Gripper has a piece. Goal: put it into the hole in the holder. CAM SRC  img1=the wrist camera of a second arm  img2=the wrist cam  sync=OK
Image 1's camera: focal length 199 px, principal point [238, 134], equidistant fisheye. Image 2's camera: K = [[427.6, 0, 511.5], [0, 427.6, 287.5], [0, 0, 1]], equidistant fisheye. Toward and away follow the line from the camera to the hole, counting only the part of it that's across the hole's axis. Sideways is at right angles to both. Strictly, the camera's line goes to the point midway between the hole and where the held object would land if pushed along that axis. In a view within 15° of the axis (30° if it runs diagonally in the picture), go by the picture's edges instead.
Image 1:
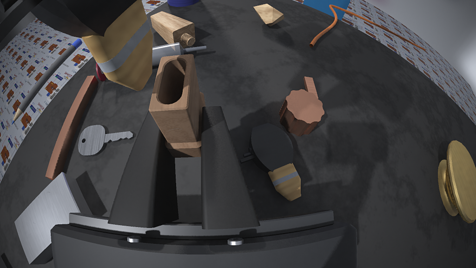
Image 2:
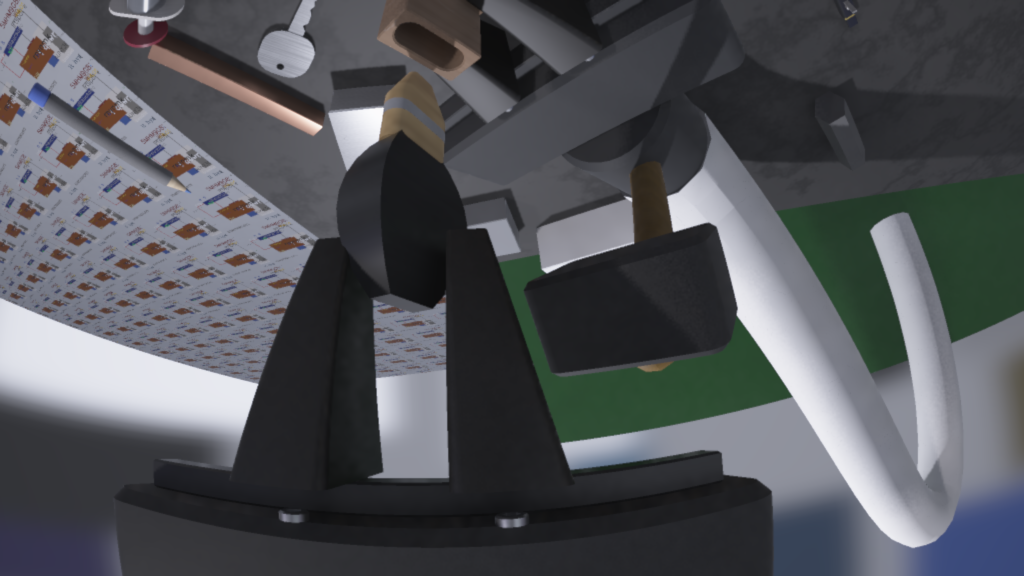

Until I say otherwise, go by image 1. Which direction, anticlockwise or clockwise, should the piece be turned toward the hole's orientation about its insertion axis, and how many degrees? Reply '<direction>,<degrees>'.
anticlockwise,16

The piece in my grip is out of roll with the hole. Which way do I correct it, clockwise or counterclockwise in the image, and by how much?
Counterclockwise, by 16°.

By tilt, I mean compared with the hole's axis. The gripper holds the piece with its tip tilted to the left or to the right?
The tip is tilted to the right.

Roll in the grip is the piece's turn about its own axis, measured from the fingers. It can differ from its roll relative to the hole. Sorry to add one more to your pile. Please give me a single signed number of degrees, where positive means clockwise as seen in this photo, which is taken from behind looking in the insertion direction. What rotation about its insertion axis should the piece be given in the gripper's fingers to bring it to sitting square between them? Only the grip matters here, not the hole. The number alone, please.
29

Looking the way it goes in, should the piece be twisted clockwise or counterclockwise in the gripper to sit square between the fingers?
It should be twisted clockwise in the gripper.

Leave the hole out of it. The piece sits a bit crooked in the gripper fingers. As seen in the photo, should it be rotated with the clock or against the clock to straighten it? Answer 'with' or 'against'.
with

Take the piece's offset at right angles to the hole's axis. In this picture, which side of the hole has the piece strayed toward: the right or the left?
It has strayed toward the left.
